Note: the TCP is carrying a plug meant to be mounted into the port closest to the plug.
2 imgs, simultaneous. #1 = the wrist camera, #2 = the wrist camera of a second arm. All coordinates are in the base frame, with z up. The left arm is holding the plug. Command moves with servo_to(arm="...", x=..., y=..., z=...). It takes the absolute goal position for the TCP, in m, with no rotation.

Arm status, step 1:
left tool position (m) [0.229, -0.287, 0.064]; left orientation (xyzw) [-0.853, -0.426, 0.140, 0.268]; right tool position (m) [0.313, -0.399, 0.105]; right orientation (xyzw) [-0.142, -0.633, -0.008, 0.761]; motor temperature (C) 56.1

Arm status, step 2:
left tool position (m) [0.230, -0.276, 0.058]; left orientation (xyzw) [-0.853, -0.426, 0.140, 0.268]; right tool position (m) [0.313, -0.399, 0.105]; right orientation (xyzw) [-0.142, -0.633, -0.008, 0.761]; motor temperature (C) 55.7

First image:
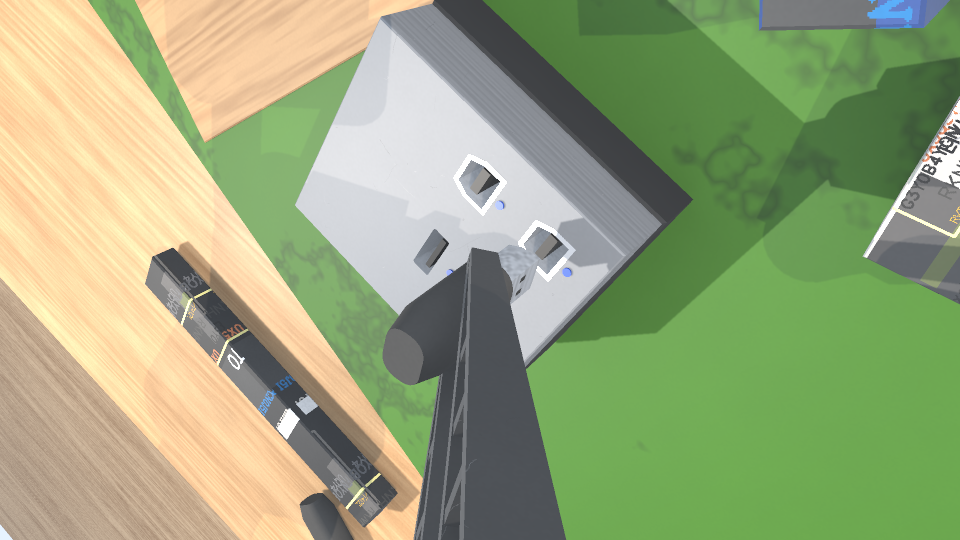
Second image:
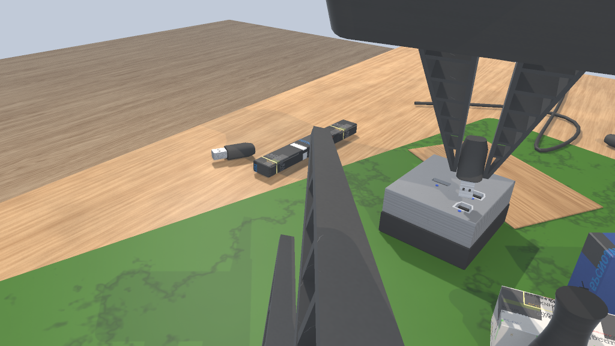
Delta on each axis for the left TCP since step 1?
[0.001, 0.011, -0.006]

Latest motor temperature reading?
55.7 C
